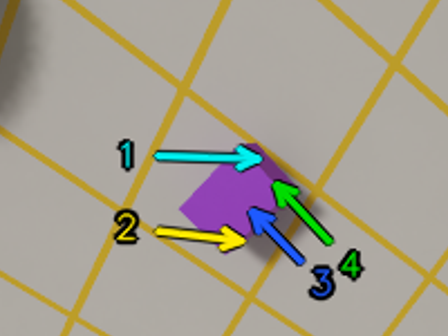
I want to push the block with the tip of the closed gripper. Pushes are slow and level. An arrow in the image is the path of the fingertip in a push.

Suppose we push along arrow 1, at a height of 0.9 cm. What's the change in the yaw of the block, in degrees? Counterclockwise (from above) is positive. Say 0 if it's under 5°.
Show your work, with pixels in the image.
The push goes from [157, 155] to [257, 159].
In the image, it goes mostly right.
The center of mass is at [240, 199].
The push's line passes above the center of mass.
Pushing right, above the center of mass, turns it clockwise.
Answer: -30
